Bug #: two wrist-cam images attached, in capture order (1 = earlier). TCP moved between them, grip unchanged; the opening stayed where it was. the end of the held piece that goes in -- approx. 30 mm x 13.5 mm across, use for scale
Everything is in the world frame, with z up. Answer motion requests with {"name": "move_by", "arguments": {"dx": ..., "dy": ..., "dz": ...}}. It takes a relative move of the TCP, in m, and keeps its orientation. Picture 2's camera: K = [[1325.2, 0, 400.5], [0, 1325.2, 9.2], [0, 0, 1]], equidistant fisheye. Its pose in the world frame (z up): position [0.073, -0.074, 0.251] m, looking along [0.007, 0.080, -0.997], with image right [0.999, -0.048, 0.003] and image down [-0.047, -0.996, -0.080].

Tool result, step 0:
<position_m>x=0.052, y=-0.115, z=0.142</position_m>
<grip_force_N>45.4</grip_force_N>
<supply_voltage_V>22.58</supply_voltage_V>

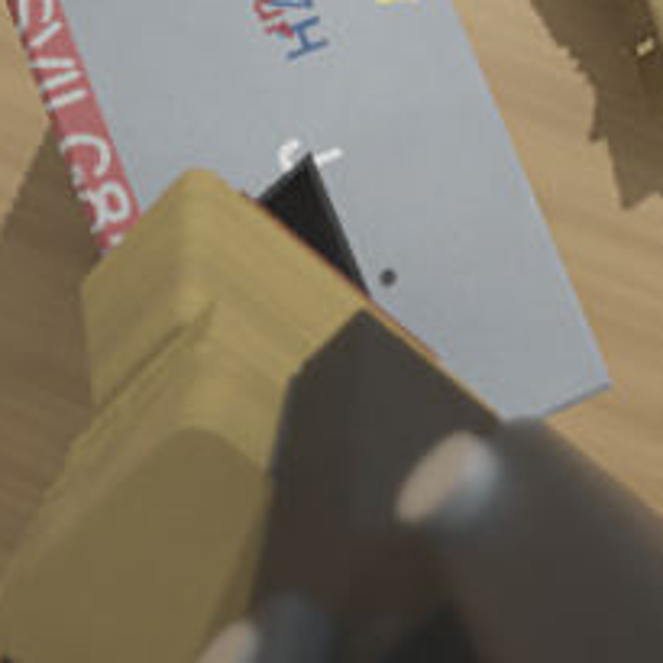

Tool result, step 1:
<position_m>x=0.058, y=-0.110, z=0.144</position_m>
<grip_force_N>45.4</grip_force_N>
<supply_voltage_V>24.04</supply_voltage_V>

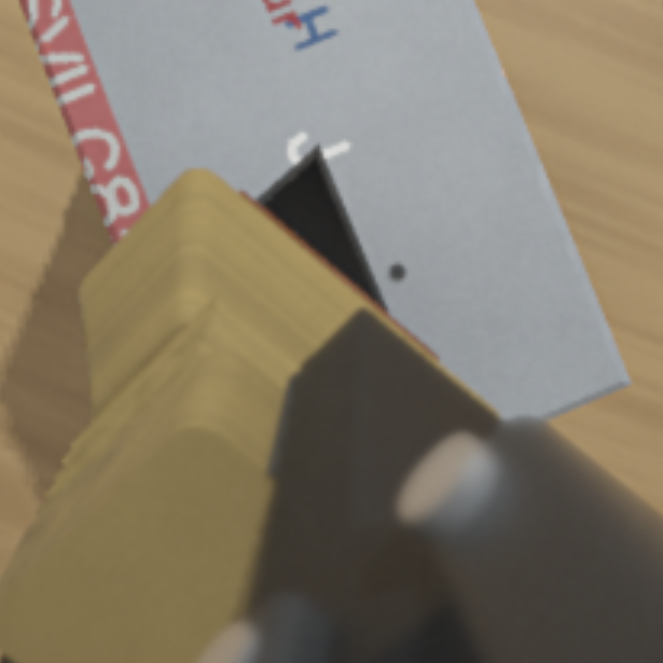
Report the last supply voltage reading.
24.04 V

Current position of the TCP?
x=0.058, y=-0.110, z=0.144

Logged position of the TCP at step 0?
x=0.052, y=-0.115, z=0.142

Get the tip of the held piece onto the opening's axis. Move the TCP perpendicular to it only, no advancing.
{"name": "move_by", "arguments": {"dx": 0.000, "dy": -0.001, "dz": 0.000}}
